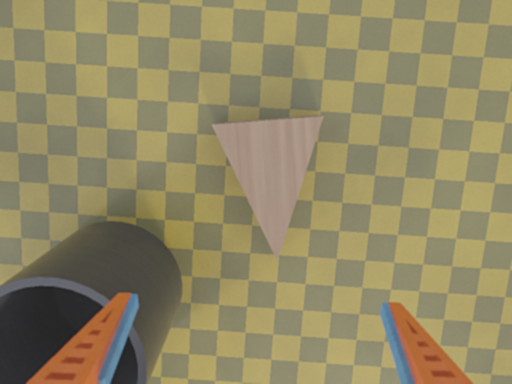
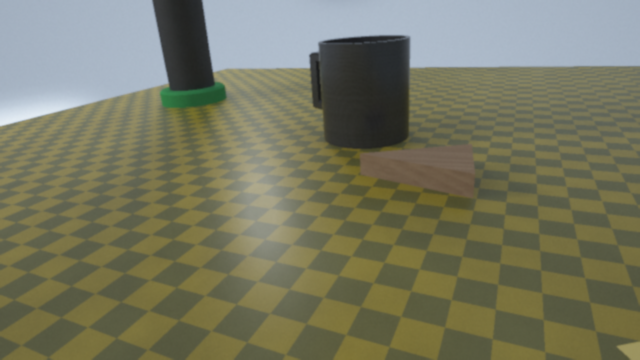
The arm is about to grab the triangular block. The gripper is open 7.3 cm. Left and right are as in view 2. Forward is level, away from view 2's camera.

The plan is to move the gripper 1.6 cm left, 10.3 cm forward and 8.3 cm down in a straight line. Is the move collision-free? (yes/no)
no
